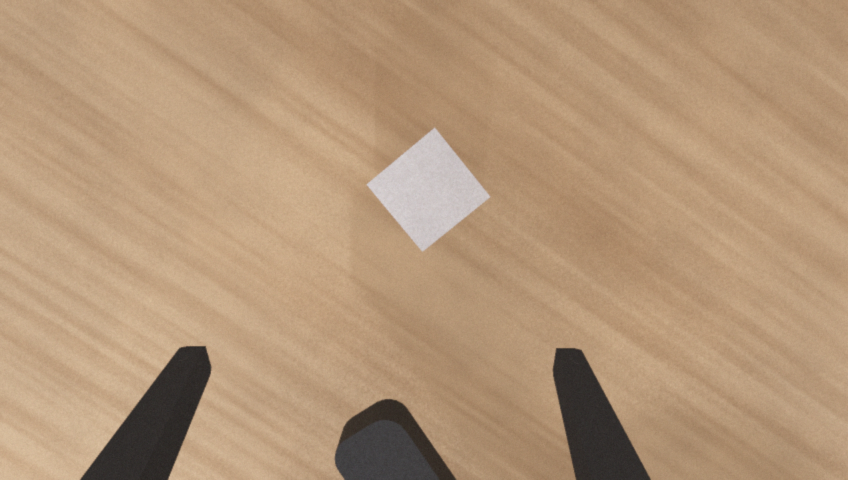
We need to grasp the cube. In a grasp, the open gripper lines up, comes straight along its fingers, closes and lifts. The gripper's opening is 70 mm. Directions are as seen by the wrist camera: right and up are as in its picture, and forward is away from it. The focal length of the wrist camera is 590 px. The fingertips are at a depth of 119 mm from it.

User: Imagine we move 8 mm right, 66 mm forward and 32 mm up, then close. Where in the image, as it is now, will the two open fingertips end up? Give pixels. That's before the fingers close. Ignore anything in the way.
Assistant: (309, 213) and (532, 214)

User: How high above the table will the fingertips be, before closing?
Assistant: 9 mm

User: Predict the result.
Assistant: A finger catches its edge, and pushes it aside.
